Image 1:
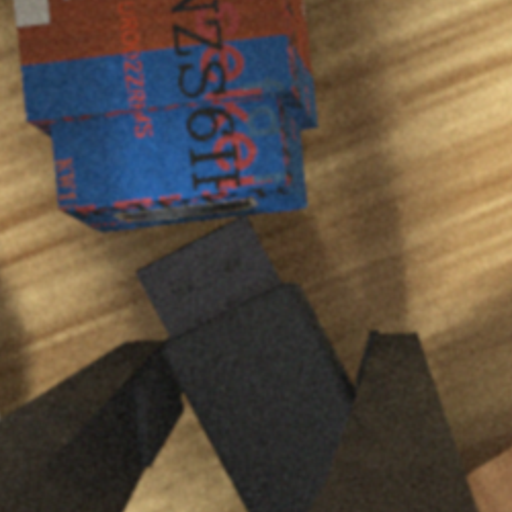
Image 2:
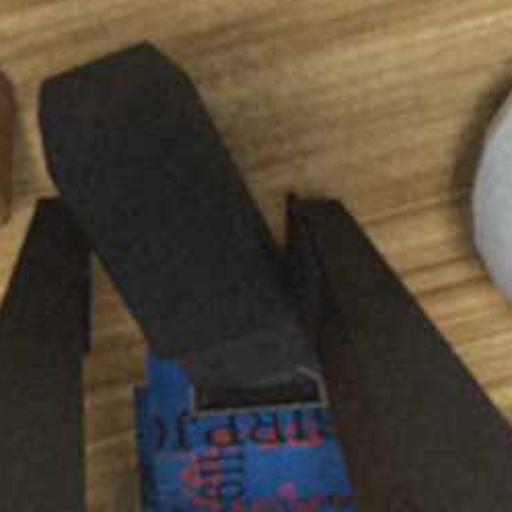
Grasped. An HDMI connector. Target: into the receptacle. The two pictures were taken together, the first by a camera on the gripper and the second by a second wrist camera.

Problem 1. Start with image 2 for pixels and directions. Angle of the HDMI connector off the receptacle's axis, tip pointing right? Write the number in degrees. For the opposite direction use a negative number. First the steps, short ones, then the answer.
Tip at (255, 368)
30 mm back along its center line: (148, 178)
If it were straight, that would be at (250, 181)
The difference has a component of 102.0 px left
At about 9.39 px/mm, that's 102.0 / 9.39 = 10.9 mm
Its back end leans asin(10.9 / 30) = 21° that way, so its tip points right
Answer: 21

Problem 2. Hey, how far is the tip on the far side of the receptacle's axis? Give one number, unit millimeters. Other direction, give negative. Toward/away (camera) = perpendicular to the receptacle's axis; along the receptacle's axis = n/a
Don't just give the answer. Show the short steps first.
Image 2: tip at (255, 368), receptacle at (256, 389)
Image 1: tip at (192, 243), receptacle at (188, 210)
Let g be the gap along the axis, d the offset away from image 2's camera, and s the offset to the right in image 2
s ≈ -0.1 mm
In image 2 it looks 2.3 mm out along the axis: 0.63 g + 0.78 d = 2.3
In image 1 it looks 3.7 mm out along the axis: 0.98 g + 0.18 d + 0.02 s = 3.7
Solving: g = 3.8 mm, d = -0.1 mm
Answer: -0.1

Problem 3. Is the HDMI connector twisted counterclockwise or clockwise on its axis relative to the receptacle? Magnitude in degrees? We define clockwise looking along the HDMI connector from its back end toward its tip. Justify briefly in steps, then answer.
Across its tip, its midline runs from (199, 386) to (312, 350)
Matched to the receptacle, that would run from (199, 387) to (311, 348)
So it's rolled about 2° clockwise
Answer: 2° clockwise
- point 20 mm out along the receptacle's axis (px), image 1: (207, 384)
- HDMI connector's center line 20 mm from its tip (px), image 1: (275, 398)
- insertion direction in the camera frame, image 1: [-0.12, -0.99, 0.06]
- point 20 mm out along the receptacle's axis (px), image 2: (253, 271)
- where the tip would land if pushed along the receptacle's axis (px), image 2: (256, 389)
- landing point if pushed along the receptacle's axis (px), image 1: (189, 210)

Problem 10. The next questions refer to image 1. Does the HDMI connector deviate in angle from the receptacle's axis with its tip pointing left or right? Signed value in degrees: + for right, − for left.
-22

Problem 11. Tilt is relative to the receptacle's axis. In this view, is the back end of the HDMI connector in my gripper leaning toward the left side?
No
